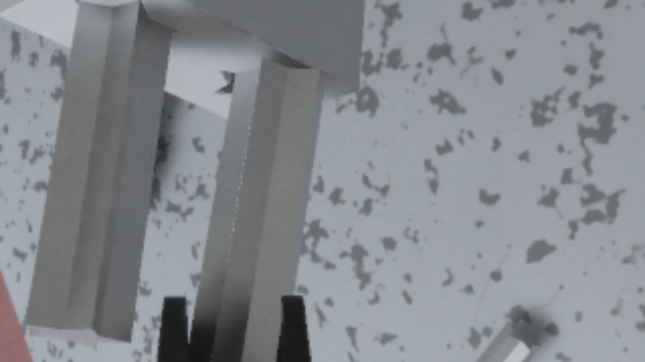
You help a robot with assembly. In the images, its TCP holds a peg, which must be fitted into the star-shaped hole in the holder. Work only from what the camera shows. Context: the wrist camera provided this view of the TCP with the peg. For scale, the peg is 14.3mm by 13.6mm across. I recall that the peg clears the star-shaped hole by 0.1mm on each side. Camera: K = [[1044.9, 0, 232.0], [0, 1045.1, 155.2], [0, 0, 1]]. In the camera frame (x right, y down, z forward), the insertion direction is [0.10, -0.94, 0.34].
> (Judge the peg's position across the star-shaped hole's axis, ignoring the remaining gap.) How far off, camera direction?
7.1 mm too close to the camera.

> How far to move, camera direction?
7.1 mm away from the camera.

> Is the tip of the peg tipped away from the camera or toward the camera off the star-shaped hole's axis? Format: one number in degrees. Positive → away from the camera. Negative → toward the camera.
-3

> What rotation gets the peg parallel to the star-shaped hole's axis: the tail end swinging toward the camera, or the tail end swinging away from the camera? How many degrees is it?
Toward, 3°

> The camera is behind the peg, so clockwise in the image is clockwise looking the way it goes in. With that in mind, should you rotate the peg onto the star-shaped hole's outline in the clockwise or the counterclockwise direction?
Rotate it in the counterclockwise direction.

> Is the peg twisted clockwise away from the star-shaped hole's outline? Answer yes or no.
Yes

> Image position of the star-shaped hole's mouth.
(256, 88)

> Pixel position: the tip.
(283, 76)

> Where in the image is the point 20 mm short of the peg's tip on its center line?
(263, 200)

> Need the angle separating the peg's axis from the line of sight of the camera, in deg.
69°

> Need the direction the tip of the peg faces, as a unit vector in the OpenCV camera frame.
[0.16, -0.95, 0.28]

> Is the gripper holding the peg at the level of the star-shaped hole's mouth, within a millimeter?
Yes

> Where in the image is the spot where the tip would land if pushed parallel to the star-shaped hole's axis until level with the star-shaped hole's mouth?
(283, 72)

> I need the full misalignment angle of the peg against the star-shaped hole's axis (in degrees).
5°
